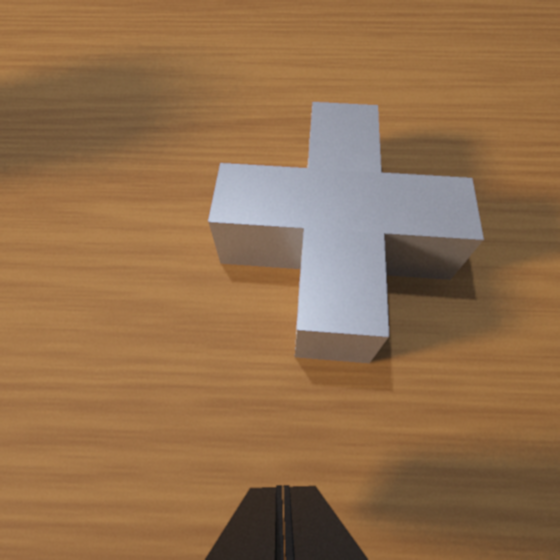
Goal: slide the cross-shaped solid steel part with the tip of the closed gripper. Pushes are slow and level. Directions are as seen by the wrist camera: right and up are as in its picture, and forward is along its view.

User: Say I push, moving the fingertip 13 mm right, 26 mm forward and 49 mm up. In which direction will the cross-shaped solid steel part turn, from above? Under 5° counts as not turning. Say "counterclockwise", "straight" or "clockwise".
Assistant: straight
